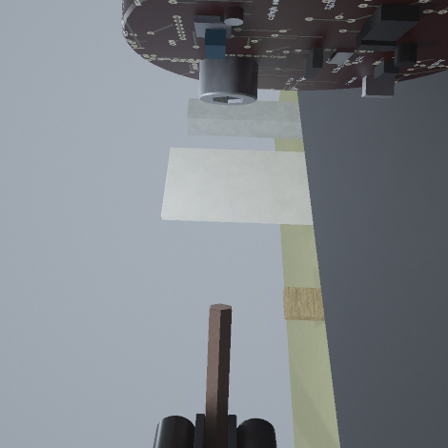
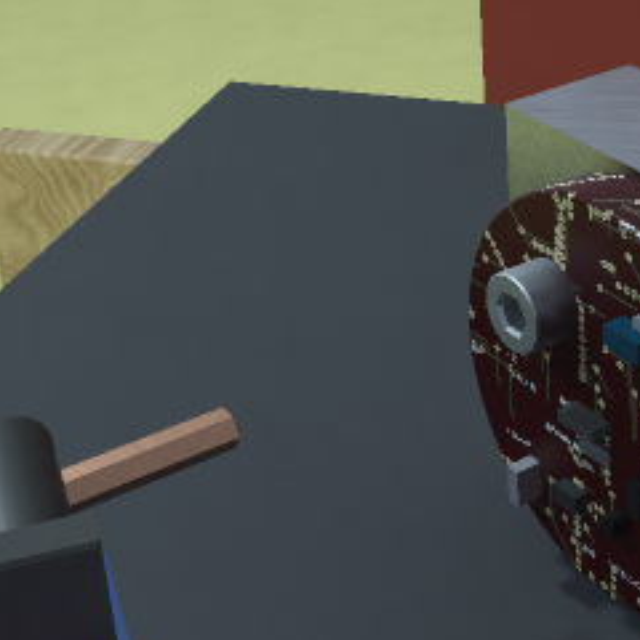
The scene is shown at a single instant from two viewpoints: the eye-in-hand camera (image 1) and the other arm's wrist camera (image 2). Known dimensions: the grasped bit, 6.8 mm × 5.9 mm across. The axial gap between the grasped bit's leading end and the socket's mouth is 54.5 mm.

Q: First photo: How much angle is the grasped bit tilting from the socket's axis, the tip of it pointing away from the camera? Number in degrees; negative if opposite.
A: 0

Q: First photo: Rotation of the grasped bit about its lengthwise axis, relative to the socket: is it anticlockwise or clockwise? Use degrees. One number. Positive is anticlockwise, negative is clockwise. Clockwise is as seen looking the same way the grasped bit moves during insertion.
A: 0
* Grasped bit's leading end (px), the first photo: (220, 306)
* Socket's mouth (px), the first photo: (227, 99)
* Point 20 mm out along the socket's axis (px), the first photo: (225, 176)
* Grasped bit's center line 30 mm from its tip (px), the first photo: (216, 419)
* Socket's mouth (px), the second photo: (510, 314)
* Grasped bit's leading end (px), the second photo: (231, 426)
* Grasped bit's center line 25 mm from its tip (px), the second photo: (80, 486)
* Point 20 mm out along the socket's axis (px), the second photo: (414, 353)
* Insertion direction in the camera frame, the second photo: [0.74, -0.30, 0.60]
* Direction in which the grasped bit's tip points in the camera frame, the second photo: [0.74, -0.29, 0.61]
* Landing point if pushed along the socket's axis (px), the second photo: (511, 315)
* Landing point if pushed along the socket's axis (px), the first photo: (227, 99)
